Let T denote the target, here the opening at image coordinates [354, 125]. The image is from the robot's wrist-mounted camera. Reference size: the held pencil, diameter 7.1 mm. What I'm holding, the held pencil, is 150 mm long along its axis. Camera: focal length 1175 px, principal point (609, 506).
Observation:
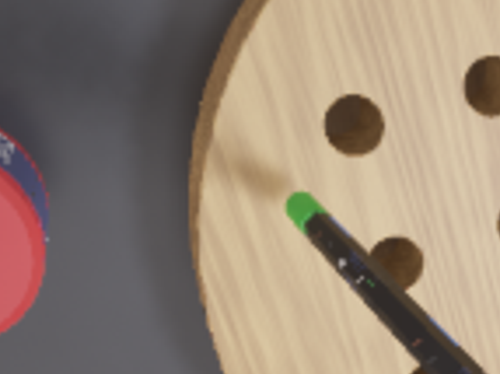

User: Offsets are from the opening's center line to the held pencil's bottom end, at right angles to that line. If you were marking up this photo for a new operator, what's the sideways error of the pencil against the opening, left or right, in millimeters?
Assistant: Left, 15.1 mm

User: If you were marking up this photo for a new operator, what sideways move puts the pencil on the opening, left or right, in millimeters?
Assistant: Right, 15.1 mm

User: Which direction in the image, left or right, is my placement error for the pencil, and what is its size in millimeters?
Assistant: Left, 15.1 mm

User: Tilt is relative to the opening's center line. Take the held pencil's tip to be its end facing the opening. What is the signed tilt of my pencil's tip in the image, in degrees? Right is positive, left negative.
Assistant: -7°

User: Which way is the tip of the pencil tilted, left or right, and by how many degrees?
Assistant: Left, 7 degrees

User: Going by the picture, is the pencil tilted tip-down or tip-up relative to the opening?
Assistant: tip-up

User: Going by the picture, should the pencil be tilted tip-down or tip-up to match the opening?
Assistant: tip-down

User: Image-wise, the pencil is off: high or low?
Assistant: Low

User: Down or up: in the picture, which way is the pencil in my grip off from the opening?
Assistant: down
